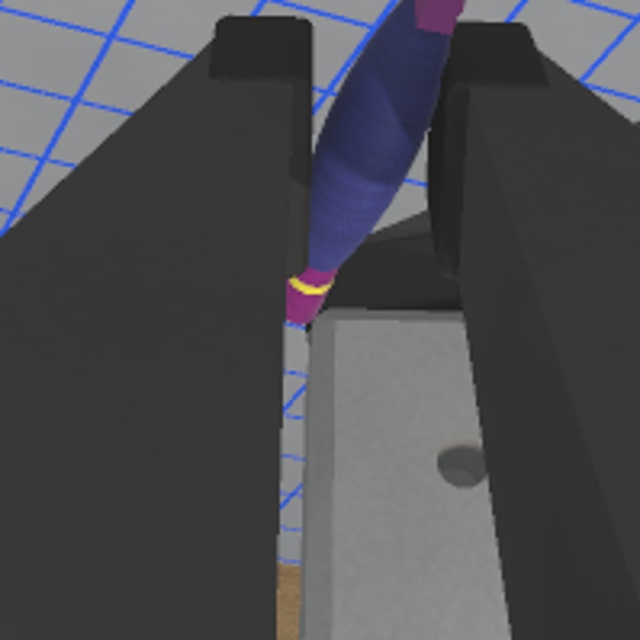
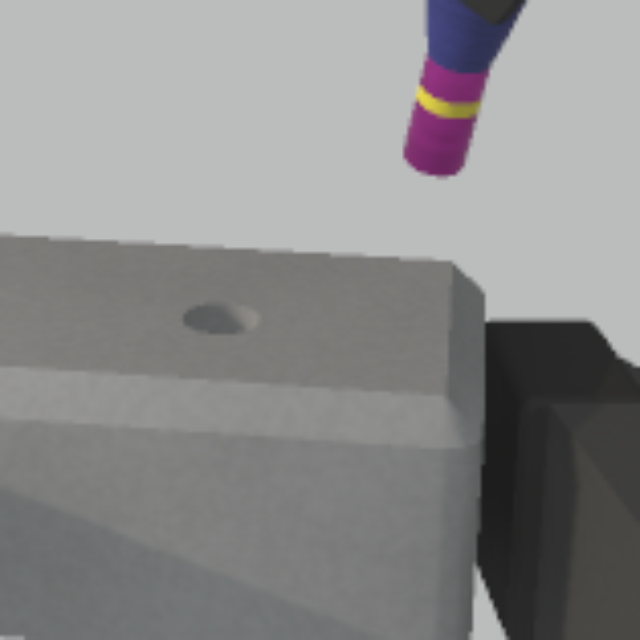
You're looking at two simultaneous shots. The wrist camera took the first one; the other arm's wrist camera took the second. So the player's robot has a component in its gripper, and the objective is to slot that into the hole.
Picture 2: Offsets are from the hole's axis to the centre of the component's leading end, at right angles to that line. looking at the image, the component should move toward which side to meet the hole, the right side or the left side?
the left side
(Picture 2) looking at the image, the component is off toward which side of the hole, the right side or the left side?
the right side
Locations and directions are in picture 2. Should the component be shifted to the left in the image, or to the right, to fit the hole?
It should be shifted to the left.
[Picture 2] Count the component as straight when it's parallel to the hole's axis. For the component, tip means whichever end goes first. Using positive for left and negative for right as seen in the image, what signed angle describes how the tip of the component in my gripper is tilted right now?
9°
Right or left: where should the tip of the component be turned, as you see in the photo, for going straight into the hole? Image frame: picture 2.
right
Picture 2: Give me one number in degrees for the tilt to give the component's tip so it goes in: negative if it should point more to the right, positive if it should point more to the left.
-9°
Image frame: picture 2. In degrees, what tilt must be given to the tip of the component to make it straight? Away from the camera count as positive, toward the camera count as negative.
-14°
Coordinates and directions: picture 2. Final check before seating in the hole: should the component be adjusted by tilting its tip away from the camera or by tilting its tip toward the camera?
It should be adjusted by tilting its tip 14° toward the camera.
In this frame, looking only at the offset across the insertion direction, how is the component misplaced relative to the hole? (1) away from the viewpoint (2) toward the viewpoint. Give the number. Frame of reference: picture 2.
1
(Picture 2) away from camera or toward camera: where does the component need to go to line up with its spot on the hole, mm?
toward camera, 15.8 mm
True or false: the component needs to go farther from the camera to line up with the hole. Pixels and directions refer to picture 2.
False
